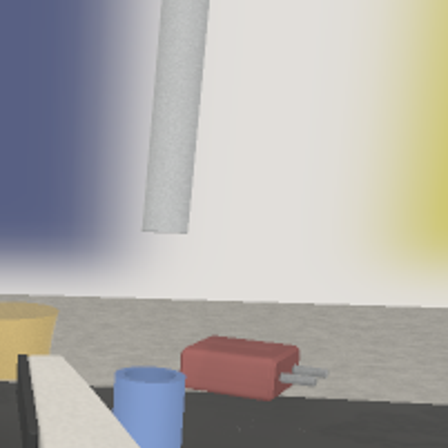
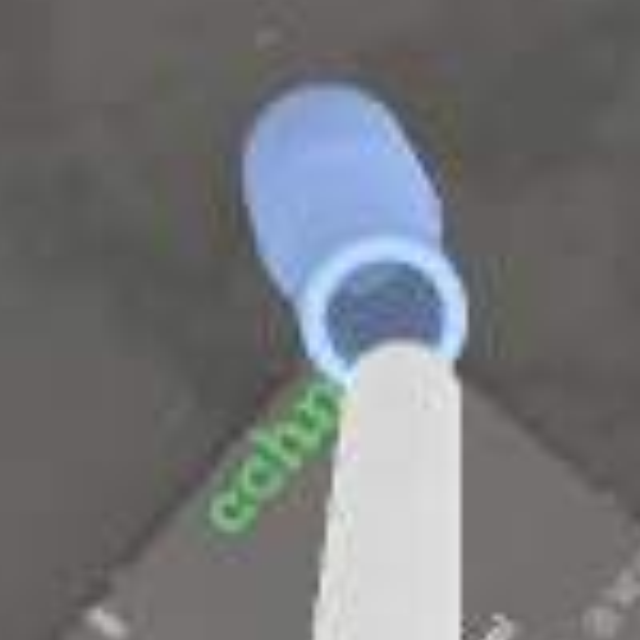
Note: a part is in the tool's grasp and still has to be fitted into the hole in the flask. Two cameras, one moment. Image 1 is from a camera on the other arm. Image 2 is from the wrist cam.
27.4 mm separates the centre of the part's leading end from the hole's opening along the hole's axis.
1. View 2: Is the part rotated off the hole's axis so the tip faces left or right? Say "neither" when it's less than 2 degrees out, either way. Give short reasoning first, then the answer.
Tip at [402, 397]
30 mm back along its center line: [393, 529]
If it were straight, that would be at [448, 519]
The difference has a component of 54.1 px left
At about 15.58 px/mm, that's 54.1 / 15.58 = 3.5 mm
Its back end leans asin(3.5 / 30) = 7° that way, so its tip points right
Answer: right
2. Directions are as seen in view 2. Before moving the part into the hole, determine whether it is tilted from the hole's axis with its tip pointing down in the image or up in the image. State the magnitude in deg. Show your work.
Tip at [402, 397]
30 mm back along its center line: [393, 529]
If it were straight, that would be at [448, 519]
The difference has a component of 9.7 px down in the image
At about 14.92 px/mm, that's 9.7 / 14.92 = 0.7 mm
Its back end leans asin(0.7 / 30) = 1° that way, so its tip points up in the image
Answer: up, 1 degree
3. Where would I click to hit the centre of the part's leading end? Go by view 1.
[164, 232]
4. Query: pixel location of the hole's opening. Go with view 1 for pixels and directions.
[149, 374]
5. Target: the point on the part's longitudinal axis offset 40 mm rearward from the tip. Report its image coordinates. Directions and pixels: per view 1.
[184, 6]
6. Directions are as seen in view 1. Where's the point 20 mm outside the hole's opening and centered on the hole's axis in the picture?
[155, 271]
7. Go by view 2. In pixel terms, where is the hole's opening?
[385, 318]
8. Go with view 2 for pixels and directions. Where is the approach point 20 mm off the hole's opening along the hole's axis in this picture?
[409, 381]
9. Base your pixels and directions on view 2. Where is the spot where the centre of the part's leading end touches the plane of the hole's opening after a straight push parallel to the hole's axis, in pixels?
[369, 310]
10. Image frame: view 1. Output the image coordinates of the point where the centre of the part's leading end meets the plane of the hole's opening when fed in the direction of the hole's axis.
[156, 373]
